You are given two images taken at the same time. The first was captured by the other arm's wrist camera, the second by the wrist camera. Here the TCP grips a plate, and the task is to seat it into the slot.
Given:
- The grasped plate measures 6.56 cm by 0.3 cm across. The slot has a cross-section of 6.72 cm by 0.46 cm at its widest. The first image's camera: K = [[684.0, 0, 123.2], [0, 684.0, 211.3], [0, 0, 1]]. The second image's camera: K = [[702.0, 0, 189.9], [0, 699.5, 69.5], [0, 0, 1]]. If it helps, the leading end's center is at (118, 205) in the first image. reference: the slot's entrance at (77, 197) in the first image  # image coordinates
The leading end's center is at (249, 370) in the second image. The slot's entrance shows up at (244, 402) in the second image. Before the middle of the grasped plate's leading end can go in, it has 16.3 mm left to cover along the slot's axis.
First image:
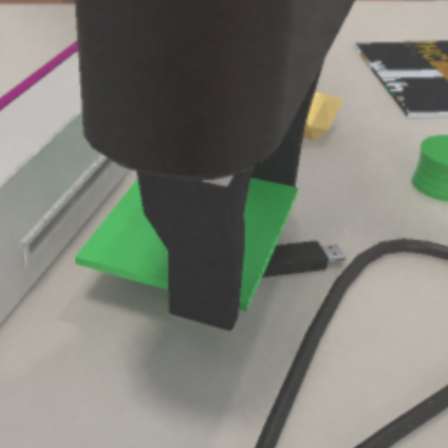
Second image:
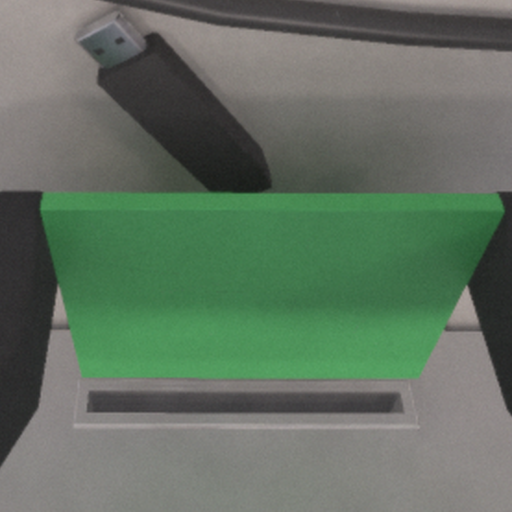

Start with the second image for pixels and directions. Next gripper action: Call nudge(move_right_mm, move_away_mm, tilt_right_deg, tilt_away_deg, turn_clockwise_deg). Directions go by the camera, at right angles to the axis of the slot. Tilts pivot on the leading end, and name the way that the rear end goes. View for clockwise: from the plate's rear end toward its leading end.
nudge(-0.2, 0.4, 0, 0, 0)
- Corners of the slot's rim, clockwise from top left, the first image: (116, 148), (116, 158), (30, 256), (28, 244)
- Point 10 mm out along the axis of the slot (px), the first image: (102, 202)
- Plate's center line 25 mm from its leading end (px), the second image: (257, 308)
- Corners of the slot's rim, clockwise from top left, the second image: (88, 390), (400, 391), (404, 413), (86, 412)
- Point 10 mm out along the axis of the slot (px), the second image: (247, 382)
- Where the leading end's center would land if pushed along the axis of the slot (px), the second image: (245, 404)
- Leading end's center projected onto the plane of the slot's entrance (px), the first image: (77, 196)
